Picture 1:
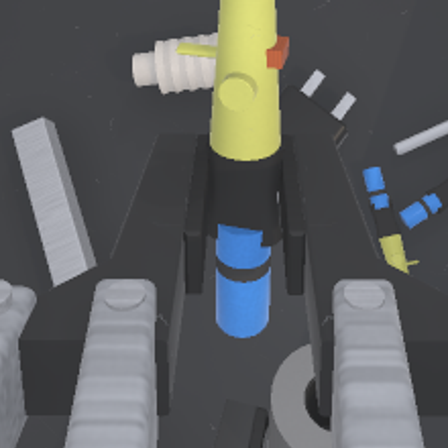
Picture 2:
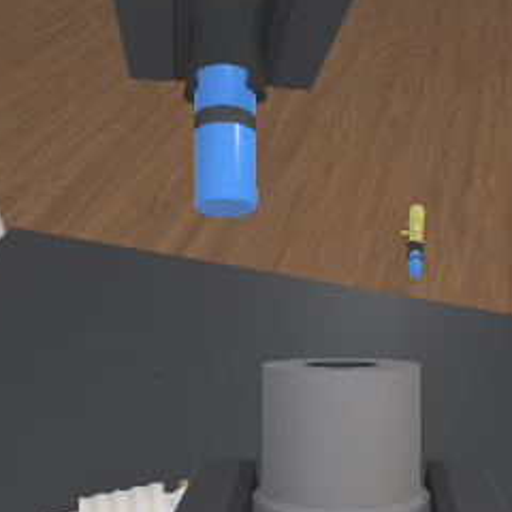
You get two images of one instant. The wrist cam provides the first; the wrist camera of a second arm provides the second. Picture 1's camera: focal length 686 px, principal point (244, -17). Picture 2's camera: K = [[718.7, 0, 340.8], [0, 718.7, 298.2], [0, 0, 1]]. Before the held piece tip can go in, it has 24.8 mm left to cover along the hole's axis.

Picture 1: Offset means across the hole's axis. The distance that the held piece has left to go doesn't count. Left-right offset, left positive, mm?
18.4 mm
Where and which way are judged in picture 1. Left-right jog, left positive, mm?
-18.4 mm
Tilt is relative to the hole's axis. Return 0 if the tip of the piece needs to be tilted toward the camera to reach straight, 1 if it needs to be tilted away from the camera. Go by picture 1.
1
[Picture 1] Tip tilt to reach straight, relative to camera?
10° away from the camera.
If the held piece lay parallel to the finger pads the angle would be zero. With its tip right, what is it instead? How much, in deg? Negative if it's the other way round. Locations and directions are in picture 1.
-1
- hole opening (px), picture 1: (334, 400)
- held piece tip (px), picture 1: (242, 317)
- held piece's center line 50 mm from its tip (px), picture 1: (246, 66)
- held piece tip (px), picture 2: (225, 207)
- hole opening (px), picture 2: (341, 364)
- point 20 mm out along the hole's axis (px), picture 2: (341, 240)
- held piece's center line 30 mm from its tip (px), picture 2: (224, 32)
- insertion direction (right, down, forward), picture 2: [0.00, 1.00, -0.01]
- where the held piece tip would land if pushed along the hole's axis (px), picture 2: (225, 366)
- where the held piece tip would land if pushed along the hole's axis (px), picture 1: (241, 398)
